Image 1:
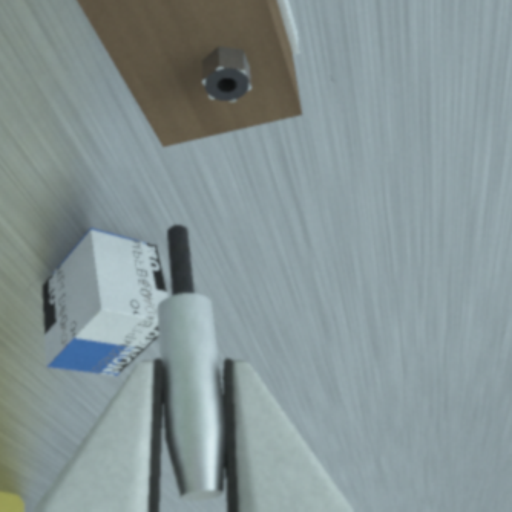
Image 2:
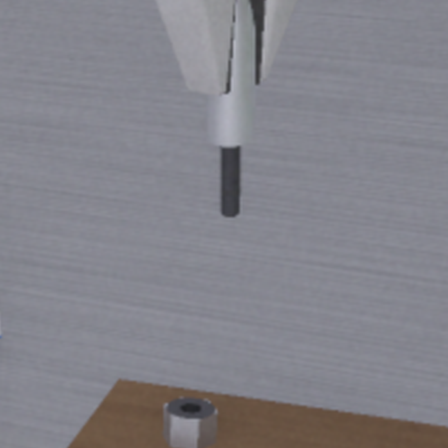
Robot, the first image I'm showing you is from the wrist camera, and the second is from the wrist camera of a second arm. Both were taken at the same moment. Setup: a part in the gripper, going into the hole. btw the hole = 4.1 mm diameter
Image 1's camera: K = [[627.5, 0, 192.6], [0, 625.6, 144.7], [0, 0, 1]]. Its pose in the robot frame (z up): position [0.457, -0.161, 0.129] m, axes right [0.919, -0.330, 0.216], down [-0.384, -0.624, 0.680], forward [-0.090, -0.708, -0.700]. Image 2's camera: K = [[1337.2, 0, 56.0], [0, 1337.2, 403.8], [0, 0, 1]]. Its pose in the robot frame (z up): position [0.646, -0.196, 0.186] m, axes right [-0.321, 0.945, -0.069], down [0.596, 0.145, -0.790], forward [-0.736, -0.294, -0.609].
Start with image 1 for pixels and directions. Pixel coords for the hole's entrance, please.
(226, 84)

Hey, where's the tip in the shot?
(177, 228)

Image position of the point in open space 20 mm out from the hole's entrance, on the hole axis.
(230, 160)

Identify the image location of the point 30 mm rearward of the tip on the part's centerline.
(194, 416)

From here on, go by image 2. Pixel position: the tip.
(230, 214)

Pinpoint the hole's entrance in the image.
(190, 408)

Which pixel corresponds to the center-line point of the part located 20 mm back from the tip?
(230, 104)

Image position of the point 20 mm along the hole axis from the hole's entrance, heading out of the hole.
(196, 306)

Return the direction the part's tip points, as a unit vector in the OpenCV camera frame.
[0.06, 0.87, 0.48]

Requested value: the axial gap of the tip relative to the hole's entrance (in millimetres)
34.7 mm

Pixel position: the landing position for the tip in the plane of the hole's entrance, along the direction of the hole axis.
(218, 392)

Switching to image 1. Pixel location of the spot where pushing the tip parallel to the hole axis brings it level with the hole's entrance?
(180, 84)

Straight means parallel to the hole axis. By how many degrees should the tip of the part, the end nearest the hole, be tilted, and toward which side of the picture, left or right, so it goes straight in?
5° to the right

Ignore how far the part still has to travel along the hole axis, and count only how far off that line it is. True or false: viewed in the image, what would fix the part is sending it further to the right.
True

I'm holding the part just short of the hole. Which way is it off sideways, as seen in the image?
Left.

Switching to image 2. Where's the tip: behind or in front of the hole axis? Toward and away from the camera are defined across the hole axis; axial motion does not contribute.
behind
